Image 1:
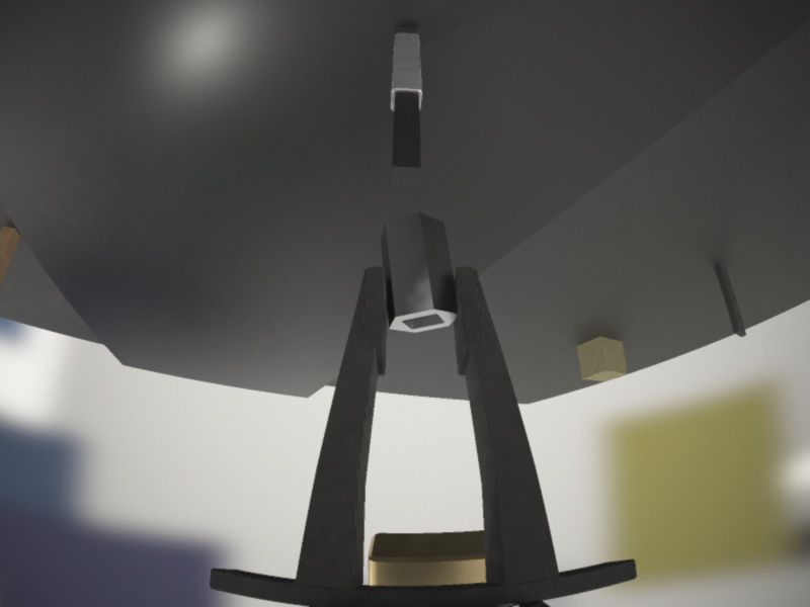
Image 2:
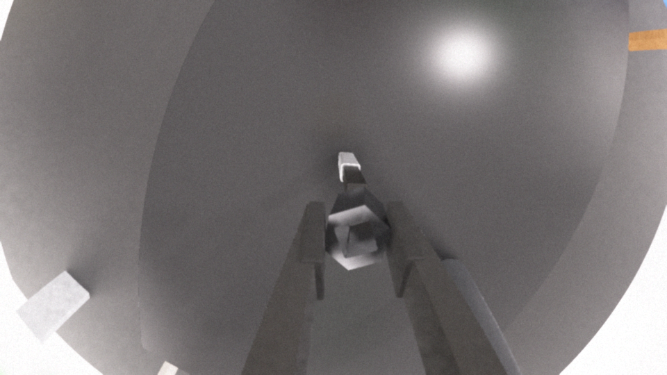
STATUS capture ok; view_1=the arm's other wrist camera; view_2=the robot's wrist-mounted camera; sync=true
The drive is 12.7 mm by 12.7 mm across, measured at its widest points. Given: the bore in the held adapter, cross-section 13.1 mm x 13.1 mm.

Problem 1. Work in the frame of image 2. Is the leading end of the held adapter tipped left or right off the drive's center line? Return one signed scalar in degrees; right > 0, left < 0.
5
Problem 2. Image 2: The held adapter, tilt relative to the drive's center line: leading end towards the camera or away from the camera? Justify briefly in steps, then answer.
Leading end at (357, 211)
30 mm back along its center line: (356, 231)
If it were straight, that would be at (365, 238)
The difference has a component of 7.9 px towards the camera
At about 2.24 px/mm, that's 7.9 / 2.24 = 3.5 mm
Its back end leans asin(3.5 / 30) = 7° that way, so its leading end points away from the camera
=> Away
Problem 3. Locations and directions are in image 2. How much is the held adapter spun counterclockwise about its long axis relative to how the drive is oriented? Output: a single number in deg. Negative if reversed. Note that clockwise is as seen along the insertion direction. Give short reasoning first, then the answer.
Across its leading end, its midline runs from (334, 217) to (381, 204)
Matched to the drive, that would run from (333, 209) to (382, 213)
So it's rolled about 22° counterclockwise
=> 22
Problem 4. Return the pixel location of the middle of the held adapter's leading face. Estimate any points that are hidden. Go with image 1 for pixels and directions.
(411, 230)
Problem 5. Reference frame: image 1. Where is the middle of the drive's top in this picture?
(405, 177)
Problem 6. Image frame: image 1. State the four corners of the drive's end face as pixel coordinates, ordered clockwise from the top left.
(391, 166), (421, 167), (419, 187), (390, 186)
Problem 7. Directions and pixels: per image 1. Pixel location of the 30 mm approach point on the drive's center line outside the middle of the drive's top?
(405, 232)
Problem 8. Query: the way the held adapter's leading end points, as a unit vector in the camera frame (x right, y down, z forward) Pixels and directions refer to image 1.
[-0.11, -0.93, 0.34]
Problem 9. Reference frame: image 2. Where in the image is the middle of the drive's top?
(357, 193)
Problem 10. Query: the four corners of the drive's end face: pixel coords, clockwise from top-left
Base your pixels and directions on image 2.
(347, 183), (368, 184), (366, 203), (346, 202)
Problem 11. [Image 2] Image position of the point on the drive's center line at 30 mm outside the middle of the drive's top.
(362, 210)
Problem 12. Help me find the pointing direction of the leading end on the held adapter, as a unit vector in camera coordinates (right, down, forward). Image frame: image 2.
[0.11, -0.18, 0.98]
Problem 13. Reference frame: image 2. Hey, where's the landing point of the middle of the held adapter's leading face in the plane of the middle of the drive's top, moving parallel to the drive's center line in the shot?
(353, 194)
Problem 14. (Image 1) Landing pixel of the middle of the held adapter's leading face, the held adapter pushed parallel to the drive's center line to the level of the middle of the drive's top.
(411, 176)
